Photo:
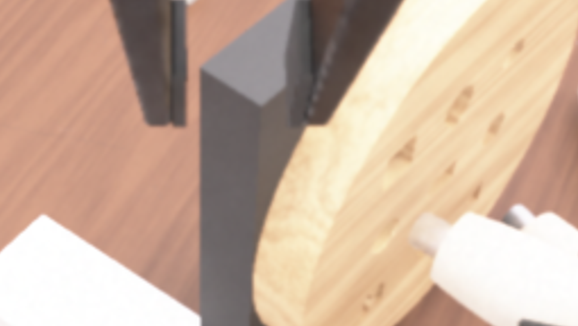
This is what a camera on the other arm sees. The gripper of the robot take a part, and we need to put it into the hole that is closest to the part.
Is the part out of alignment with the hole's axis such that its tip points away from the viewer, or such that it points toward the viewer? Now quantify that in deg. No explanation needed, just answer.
0°

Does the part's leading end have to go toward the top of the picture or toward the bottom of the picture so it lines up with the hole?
Down

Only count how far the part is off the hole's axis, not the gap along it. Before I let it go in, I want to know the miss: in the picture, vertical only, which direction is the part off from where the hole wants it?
Up

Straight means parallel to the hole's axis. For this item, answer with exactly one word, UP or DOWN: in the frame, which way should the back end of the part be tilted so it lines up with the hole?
DOWN

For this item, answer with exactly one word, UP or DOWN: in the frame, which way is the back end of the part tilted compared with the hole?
UP

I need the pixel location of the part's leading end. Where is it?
(417, 227)

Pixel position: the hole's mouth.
(385, 235)

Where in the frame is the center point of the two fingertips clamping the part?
(556, 305)

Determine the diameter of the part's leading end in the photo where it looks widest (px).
36

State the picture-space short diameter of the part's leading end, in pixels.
10

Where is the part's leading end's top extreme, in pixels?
(426, 212)

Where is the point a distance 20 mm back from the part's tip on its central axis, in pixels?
(493, 269)

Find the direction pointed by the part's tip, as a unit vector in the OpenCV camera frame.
[-0.77, -0.46, 0.44]

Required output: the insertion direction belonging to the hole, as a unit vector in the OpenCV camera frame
[-0.74, -0.51, 0.45]

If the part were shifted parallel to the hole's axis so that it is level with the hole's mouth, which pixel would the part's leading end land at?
(398, 215)

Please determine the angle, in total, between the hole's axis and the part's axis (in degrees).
3
